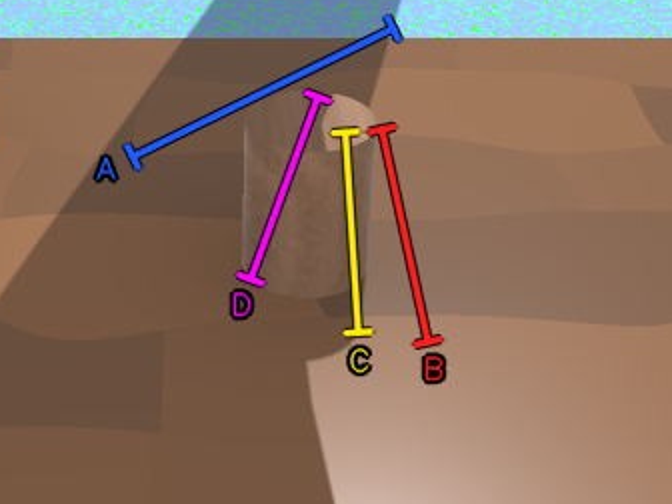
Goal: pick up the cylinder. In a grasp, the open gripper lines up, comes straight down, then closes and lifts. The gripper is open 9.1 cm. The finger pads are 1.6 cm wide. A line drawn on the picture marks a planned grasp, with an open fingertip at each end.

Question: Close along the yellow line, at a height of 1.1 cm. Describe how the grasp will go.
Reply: It's held firmly, and lifts cleanly.
